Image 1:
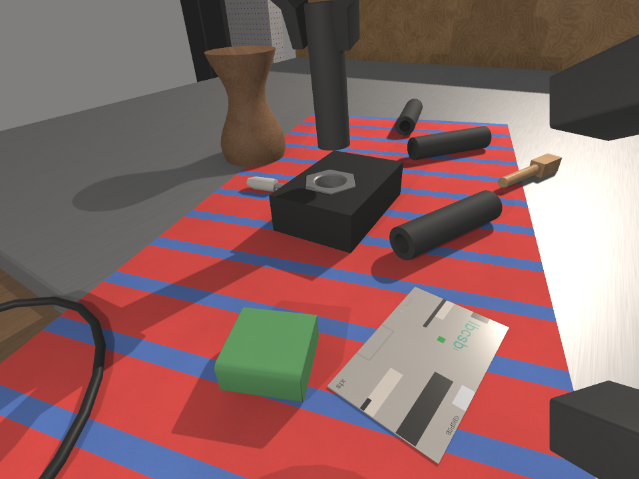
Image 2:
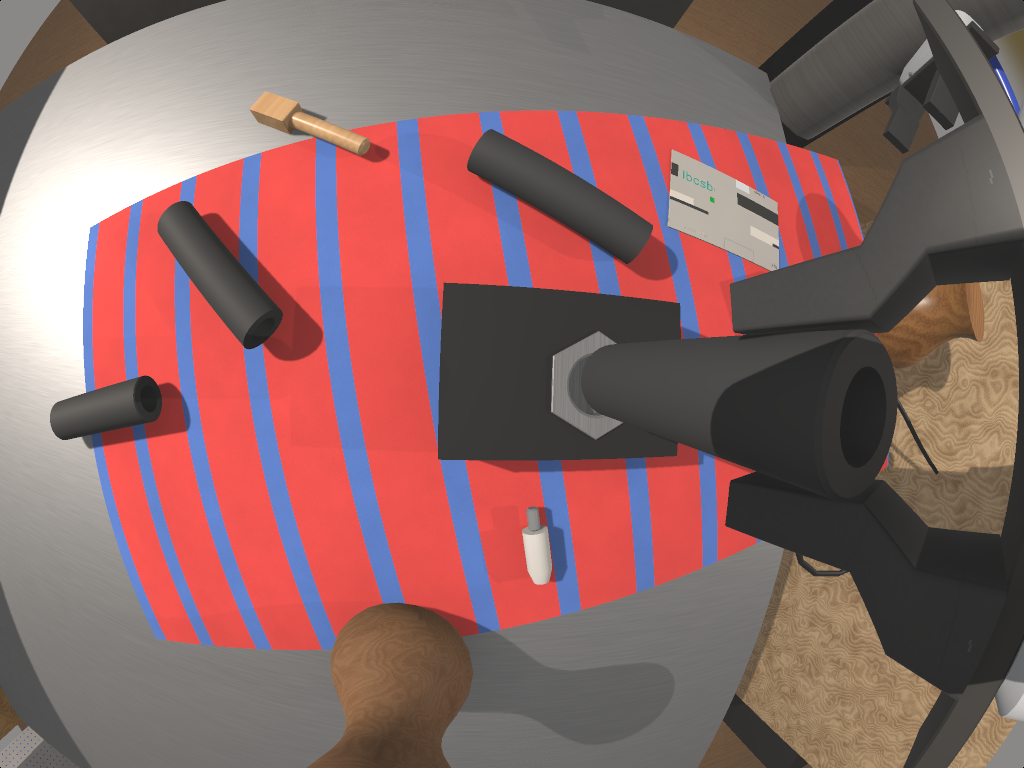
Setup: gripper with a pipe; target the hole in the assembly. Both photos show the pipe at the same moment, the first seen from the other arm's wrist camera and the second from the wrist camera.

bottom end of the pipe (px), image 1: [334, 145]
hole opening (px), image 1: [330, 180]
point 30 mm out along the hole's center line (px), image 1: [329, 141]
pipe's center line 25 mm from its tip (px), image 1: [331, 109]
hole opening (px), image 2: [598, 385]
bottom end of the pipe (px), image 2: [615, 380]
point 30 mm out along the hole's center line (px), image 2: [632, 385]
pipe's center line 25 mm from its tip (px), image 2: [652, 385]
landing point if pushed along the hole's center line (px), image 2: [587, 381]
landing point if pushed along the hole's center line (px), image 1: [334, 178]
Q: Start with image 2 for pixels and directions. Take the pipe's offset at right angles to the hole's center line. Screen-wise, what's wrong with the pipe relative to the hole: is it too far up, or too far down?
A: It's too far up on the screen.
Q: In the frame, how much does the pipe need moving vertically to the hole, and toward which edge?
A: 1.6 mm, toward the bottom edge
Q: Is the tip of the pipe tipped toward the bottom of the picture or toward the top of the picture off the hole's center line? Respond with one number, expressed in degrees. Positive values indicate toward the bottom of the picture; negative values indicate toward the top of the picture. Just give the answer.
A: -3.6
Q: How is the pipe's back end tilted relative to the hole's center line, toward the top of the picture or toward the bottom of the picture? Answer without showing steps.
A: down
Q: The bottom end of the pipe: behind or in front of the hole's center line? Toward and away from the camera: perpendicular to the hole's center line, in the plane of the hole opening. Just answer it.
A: in front
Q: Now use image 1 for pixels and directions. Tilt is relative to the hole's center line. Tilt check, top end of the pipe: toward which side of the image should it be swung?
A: Right
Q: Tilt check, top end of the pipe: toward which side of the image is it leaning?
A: Left
